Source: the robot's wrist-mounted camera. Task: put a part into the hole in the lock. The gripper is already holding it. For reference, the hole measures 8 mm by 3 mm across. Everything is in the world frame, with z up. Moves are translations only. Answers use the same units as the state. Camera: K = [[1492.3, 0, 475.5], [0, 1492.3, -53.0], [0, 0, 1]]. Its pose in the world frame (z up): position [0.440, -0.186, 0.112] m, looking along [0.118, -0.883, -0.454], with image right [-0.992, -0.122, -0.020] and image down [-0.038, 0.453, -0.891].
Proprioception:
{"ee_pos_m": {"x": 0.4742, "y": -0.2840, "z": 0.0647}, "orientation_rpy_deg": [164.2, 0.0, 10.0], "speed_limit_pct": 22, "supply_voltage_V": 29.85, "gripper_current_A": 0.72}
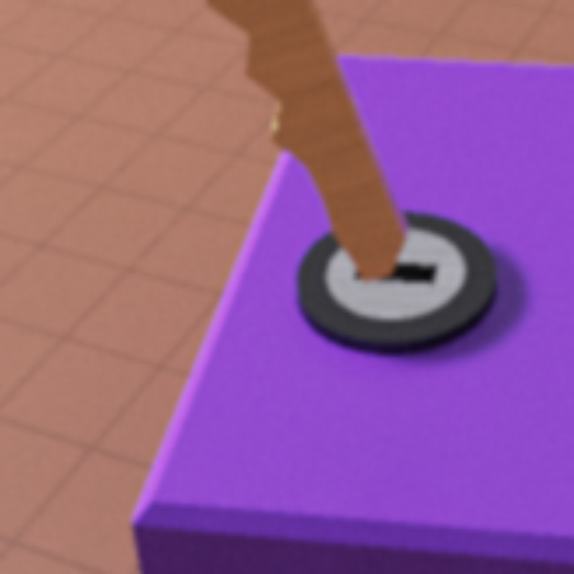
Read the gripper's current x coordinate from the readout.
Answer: 0.4742 m
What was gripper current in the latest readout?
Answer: 0.72 A
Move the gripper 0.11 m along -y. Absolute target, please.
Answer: {"x": 0.4742, "y": -0.3940, "z": 0.0647}
